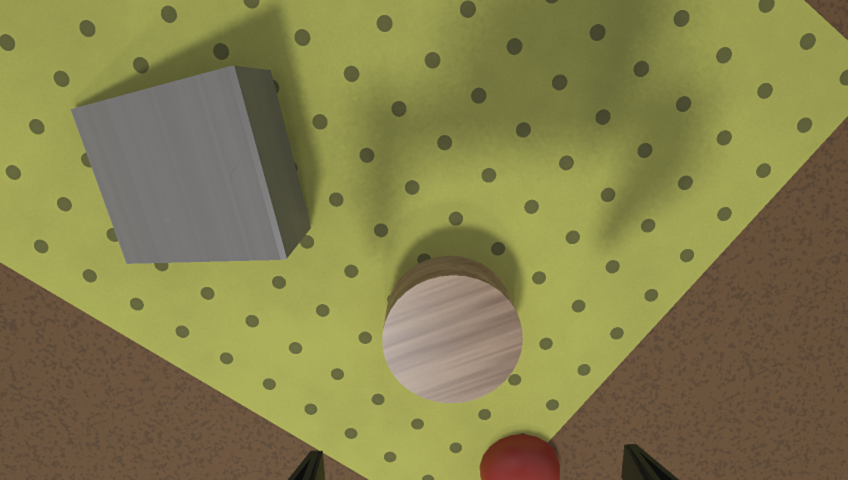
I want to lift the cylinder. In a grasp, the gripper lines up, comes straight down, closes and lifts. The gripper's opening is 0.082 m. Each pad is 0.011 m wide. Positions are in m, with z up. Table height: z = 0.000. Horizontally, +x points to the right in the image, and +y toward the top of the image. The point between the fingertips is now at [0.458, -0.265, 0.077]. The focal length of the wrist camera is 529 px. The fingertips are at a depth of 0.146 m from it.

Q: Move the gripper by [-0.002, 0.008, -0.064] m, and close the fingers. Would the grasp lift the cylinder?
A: Yes
